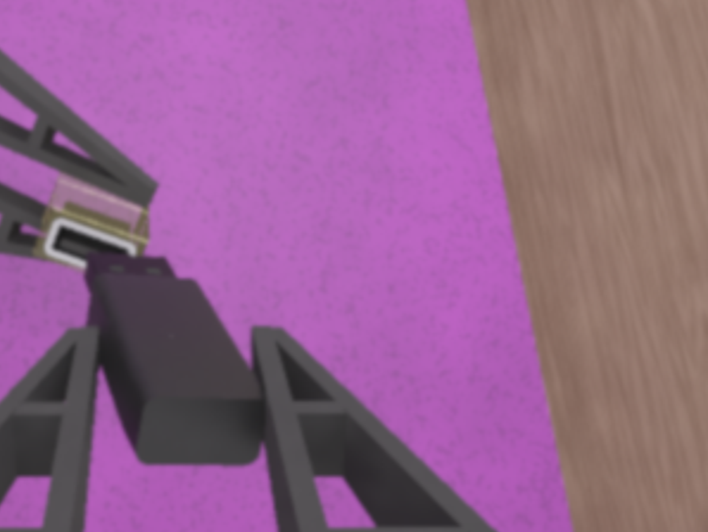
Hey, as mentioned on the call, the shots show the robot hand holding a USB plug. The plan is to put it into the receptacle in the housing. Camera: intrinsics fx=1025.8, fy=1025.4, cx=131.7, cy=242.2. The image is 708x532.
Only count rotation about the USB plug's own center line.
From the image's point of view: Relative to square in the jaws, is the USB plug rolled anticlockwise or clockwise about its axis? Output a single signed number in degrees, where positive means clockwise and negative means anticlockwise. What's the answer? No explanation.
10

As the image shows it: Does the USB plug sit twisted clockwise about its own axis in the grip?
yes

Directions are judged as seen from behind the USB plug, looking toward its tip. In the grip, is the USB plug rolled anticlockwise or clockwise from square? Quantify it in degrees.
clockwise, 10 degrees

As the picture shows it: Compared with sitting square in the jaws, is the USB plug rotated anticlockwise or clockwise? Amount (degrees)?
clockwise, 10 degrees
